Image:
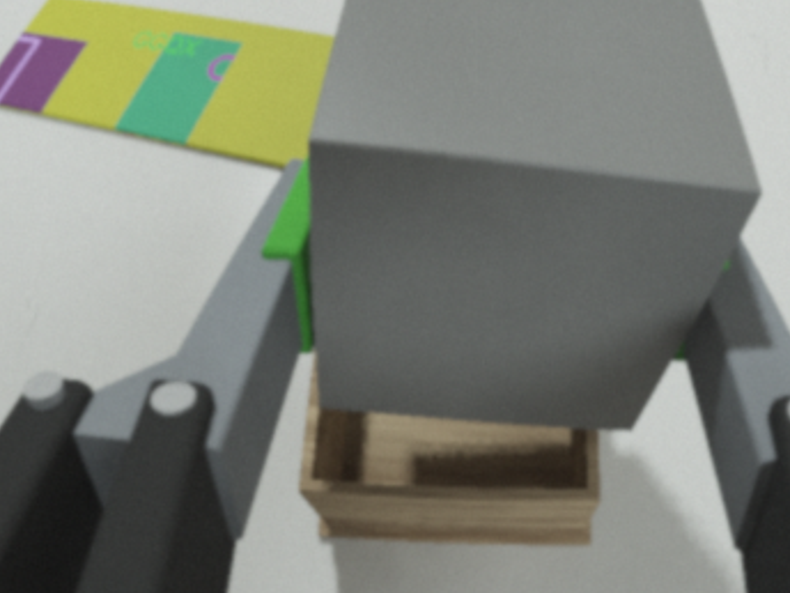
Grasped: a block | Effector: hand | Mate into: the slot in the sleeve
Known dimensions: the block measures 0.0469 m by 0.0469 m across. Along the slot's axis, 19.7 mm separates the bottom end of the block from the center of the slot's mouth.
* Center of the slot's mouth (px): (453, 359)
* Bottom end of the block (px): (480, 296)
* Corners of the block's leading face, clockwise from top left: (354, 180), (607, 207), (631, 432), (318, 408)
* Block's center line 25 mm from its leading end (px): (503, 190)
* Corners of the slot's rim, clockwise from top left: (338, 243), (581, 249), (588, 489), (310, 480)
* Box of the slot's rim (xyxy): [310, 243, 588, 489]
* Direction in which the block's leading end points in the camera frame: [-0.15, 0.67, 0.73]
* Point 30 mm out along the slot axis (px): (447, 282)
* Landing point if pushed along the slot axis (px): (480, 345)
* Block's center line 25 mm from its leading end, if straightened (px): (479, 213)
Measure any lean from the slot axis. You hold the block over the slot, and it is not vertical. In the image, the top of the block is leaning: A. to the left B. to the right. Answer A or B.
B
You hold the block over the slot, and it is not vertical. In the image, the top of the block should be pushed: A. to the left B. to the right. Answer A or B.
A
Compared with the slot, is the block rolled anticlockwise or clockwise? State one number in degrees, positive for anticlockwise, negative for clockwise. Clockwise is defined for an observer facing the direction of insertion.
0.0
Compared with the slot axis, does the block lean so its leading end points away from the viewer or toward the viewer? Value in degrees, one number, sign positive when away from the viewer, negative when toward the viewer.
-9.6
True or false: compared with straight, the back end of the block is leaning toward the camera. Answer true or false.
false
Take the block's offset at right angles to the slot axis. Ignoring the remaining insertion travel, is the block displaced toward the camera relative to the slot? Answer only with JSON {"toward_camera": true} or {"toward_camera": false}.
{"toward_camera": false}
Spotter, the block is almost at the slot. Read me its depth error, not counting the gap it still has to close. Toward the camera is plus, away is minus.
-2.6 mm
